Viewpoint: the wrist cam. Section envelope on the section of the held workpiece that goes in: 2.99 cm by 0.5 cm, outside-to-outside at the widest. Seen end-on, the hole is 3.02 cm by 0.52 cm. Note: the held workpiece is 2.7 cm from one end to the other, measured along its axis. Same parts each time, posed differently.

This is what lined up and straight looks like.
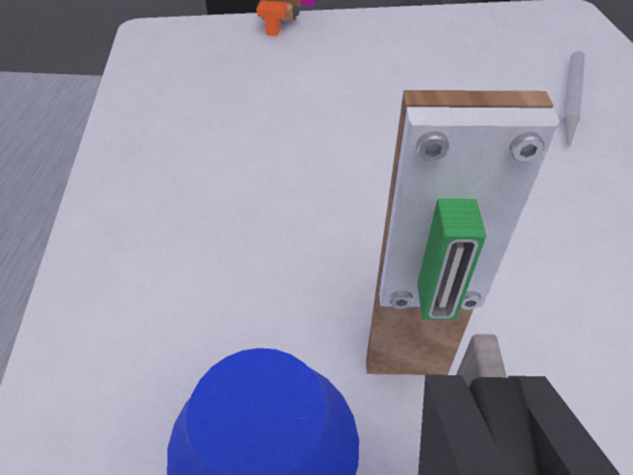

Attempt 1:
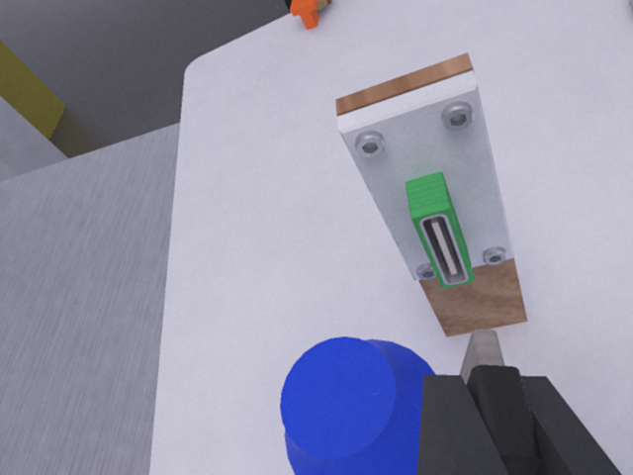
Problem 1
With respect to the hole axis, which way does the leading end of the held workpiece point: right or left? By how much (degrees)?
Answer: 0°
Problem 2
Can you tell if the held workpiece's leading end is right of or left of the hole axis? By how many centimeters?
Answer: 0.0 cm
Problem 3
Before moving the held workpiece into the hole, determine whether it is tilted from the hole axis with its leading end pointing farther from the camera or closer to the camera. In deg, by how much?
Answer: 13° farther
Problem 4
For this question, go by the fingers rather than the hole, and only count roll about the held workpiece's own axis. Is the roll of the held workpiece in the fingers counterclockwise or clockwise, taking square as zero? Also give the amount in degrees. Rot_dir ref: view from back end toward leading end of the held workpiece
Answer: 0°
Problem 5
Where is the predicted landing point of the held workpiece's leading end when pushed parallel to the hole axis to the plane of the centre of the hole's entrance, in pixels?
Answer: (445, 252)
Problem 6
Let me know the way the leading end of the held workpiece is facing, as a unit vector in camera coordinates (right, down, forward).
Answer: [0.06, -0.64, 0.77]

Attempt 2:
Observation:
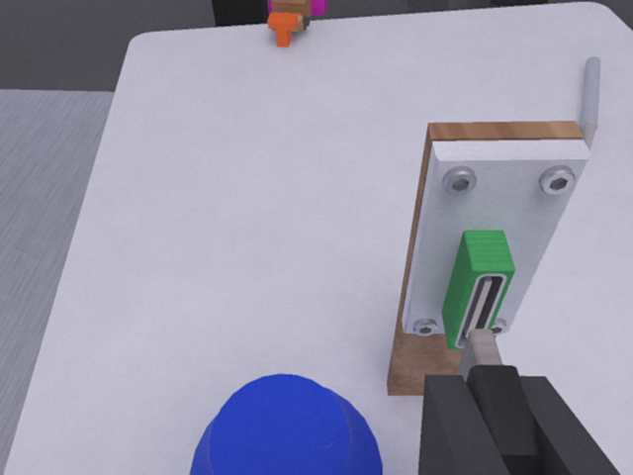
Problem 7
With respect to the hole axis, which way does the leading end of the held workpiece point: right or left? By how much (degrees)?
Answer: 2° left
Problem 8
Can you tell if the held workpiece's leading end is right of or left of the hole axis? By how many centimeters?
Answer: 0.5 cm left
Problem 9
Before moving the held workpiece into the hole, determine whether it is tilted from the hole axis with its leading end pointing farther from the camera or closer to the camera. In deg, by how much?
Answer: 8° farther
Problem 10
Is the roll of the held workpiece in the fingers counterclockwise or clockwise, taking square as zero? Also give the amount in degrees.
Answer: 0°
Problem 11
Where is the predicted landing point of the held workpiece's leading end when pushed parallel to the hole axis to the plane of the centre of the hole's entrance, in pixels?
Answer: (455, 310)
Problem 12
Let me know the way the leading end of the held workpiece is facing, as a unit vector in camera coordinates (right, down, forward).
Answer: [0.03, -0.64, 0.77]

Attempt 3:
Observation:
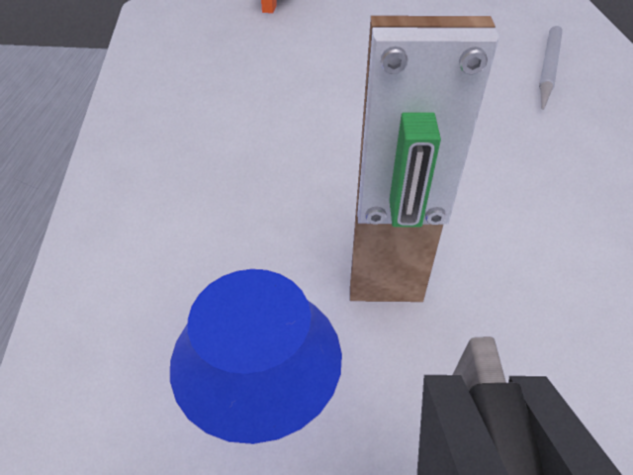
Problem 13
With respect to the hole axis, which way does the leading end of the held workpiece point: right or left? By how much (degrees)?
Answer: 2° left
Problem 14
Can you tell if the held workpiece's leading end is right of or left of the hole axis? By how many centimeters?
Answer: 0.4 cm right
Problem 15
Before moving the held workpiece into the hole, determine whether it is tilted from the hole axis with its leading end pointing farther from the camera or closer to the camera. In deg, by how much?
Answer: 4° closer
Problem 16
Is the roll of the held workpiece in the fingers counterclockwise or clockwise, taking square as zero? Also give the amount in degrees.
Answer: 0°
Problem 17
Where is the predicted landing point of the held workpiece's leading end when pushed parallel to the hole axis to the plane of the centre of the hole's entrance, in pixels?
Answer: (430, 188)
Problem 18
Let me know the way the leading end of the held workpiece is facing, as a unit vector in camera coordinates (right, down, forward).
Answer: [-0.03, -0.79, 0.62]

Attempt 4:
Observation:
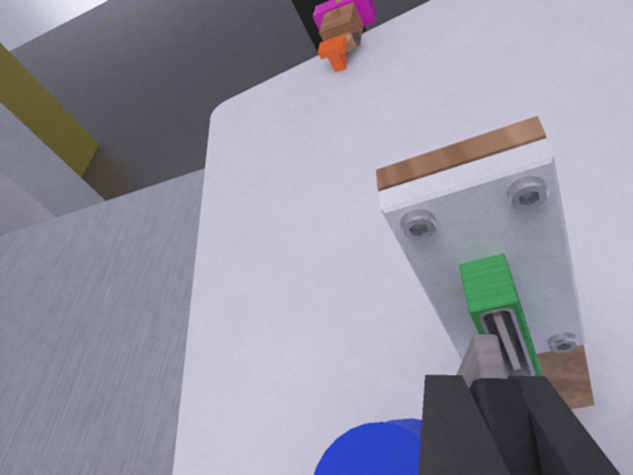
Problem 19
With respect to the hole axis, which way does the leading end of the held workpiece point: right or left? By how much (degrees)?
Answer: 0°
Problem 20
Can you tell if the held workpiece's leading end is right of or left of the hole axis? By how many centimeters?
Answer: 0.9 cm left
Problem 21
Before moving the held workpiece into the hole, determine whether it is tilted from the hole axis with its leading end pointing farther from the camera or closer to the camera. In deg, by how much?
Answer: 0°
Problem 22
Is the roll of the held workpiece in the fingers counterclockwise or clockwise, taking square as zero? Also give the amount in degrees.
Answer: 0°
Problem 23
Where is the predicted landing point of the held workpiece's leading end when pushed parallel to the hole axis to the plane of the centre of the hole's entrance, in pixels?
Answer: (466, 357)
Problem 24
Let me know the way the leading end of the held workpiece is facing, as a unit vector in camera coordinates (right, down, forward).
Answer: [0.02, -0.75, 0.66]
